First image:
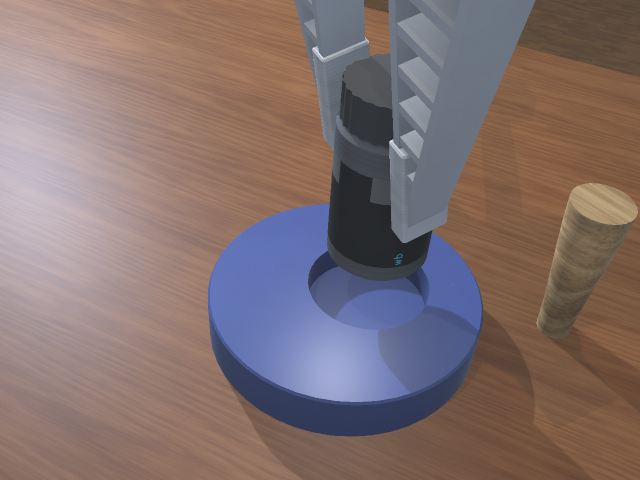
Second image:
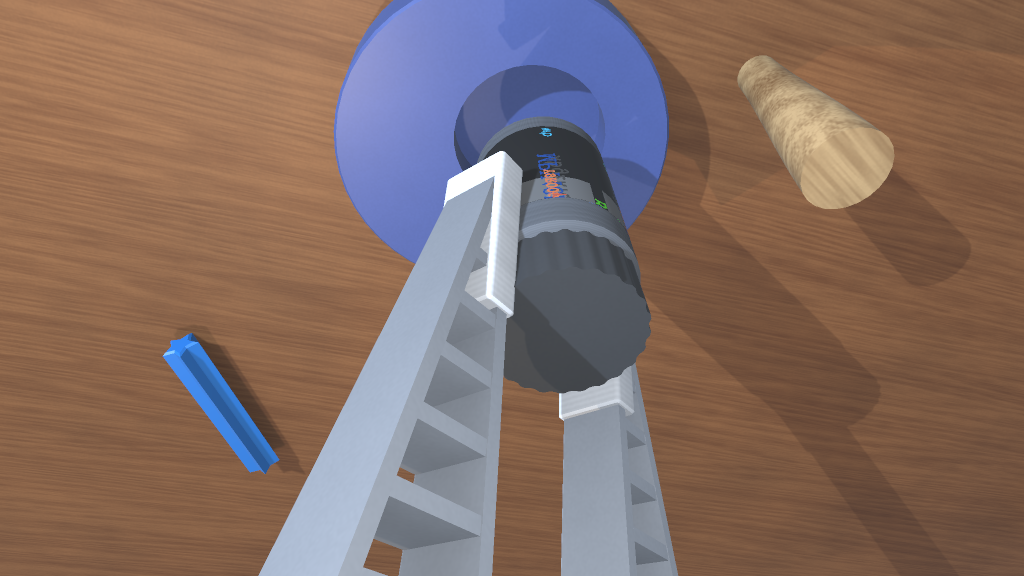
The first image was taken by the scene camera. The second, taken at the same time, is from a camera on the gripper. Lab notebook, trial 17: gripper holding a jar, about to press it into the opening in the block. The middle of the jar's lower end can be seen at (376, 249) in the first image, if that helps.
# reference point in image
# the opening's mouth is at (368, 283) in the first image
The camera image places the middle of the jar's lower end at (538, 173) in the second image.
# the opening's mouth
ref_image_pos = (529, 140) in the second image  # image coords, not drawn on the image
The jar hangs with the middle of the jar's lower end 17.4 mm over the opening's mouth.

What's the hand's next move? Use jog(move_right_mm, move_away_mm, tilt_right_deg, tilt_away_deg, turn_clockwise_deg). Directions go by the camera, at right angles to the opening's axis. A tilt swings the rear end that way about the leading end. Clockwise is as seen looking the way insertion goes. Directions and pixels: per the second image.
jog(-0.8, -1.4, 0, 0, 0)
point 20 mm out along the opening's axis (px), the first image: (374, 241)
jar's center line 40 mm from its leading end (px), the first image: (390, 151)
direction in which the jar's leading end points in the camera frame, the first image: [-0.05, 0.75, 0.66]
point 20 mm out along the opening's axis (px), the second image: (535, 174)
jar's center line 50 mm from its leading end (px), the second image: (559, 290)
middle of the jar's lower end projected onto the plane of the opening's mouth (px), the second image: (533, 143)
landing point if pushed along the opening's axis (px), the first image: (371, 285)
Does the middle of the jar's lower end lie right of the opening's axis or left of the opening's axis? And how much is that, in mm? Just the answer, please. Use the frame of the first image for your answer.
right, 1.0 mm
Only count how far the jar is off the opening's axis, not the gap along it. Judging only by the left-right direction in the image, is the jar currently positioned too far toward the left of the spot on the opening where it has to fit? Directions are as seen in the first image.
No
